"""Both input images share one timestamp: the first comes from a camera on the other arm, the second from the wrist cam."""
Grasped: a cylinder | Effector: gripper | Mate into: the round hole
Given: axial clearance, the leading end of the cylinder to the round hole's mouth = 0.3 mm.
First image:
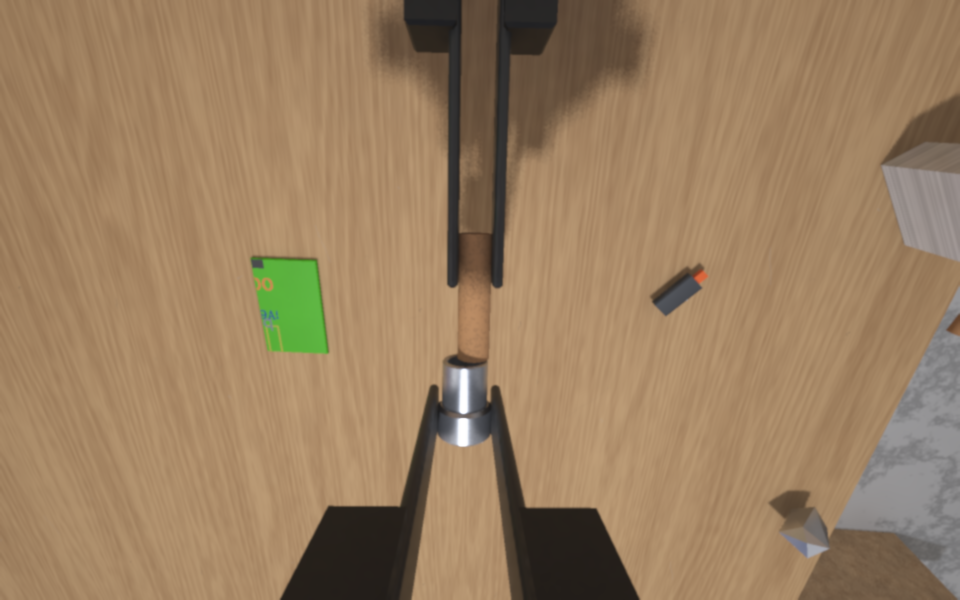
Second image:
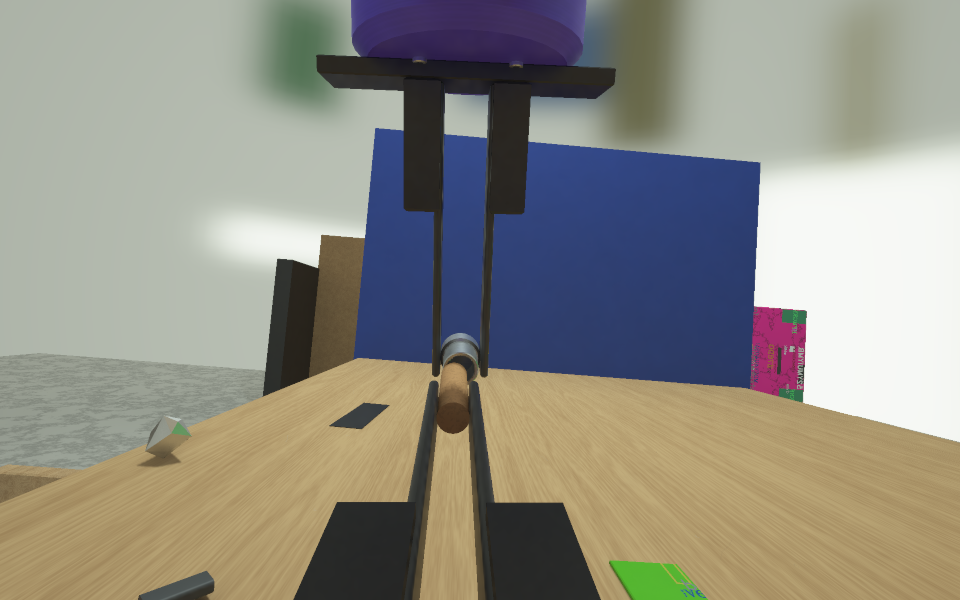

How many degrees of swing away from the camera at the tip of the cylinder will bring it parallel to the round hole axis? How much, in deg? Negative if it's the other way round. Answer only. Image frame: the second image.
-1
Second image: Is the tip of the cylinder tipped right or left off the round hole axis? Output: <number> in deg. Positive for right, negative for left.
0
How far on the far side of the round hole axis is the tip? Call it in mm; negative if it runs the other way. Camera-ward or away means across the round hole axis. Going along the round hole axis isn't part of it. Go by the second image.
2
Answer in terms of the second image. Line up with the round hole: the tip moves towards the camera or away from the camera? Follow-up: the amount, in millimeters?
2 mm towards
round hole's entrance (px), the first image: (465, 360)
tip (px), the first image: (473, 357)
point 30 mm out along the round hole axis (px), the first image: (466, 263)
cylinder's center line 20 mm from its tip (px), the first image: (474, 294)
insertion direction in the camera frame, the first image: [-0.02, 0.98, 0.19]
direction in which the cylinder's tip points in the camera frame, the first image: [-0.02, 0.98, 0.20]
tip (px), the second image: (454, 374)
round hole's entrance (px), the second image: (460, 369)
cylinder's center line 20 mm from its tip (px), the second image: (453, 394)
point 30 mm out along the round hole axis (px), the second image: (461, 401)
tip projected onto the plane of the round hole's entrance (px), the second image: (454, 374)
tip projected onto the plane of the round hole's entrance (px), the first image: (473, 357)
